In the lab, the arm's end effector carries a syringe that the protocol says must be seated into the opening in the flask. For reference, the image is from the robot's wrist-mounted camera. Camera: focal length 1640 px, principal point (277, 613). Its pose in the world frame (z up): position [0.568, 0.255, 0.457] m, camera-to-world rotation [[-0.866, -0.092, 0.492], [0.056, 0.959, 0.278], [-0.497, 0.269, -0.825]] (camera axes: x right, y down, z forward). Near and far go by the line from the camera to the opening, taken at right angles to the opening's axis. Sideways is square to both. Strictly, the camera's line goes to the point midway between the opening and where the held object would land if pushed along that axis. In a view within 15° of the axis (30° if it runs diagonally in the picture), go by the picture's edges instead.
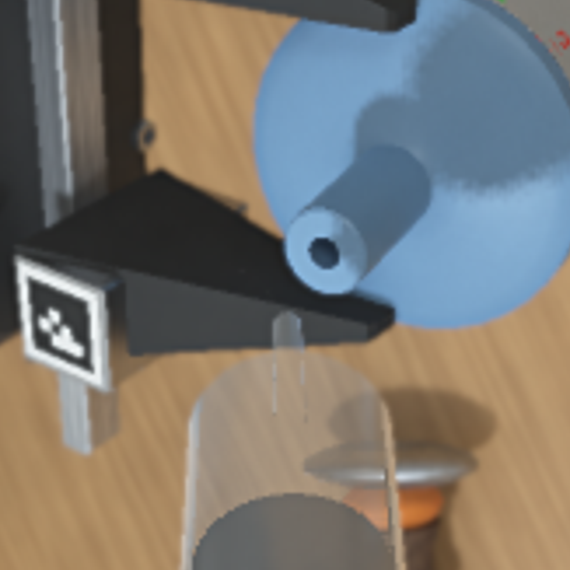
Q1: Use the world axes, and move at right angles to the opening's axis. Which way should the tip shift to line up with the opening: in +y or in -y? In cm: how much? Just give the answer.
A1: 0.24 cm -y
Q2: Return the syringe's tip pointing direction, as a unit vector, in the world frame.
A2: [0.43, -0.43, -0.79]
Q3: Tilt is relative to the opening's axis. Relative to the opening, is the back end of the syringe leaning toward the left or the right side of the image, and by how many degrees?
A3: Toward the right side, 22 degrees
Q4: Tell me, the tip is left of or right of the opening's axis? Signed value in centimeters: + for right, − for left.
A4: 0.27
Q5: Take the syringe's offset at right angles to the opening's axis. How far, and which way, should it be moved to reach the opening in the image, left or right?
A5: 2.7 mm left
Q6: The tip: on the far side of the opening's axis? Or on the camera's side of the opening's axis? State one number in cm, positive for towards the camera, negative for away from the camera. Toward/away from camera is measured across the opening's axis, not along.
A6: -0.07
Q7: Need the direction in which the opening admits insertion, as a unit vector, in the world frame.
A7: [0.00, -0.33, -0.94]
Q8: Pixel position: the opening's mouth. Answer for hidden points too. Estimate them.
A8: (324, 253)
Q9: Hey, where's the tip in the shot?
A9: (287, 323)
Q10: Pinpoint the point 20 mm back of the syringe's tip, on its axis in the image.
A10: (289, 426)
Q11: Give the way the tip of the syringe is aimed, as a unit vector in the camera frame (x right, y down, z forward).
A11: [-0.01, -0.67, 0.75]
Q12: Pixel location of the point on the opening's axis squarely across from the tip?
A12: (274, 302)
